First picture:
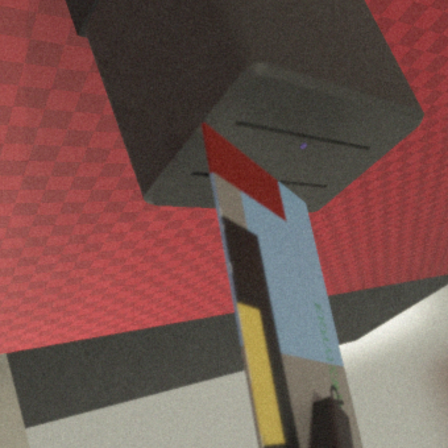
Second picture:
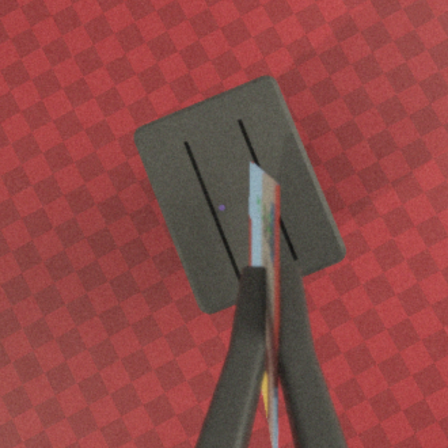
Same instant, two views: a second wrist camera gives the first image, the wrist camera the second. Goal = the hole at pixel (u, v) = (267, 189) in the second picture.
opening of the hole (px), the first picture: [267, 180]
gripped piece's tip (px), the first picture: [261, 169]
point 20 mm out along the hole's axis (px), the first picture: [291, 237]
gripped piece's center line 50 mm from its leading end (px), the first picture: [299, 345]
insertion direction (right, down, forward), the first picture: [-0.38, -0.89, 0.26]
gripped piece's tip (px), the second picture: [250, 238]
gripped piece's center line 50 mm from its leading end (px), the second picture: [262, 274]
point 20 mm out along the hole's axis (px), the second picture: [264, 188]
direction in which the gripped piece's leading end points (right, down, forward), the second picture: [-0.10, -0.03, 0.99]
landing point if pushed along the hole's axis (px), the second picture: [251, 237]
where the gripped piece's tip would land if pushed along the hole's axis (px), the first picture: [254, 152]

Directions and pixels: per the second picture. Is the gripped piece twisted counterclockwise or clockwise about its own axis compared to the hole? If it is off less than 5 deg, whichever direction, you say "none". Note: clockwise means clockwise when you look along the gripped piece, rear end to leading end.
clockwise

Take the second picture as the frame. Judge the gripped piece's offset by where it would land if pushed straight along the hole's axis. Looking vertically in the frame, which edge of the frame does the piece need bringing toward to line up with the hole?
The top edge

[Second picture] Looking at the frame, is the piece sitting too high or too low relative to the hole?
Too low

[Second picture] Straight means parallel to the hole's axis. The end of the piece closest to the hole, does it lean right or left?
It leans left.

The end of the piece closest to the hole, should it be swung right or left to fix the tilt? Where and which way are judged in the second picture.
It should be swung right.

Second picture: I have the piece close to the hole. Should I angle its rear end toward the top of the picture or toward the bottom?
Top

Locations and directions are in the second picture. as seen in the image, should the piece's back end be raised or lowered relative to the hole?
it should be raised.

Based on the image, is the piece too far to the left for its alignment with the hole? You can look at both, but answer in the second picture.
Yes

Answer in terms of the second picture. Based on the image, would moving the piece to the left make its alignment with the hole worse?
Yes
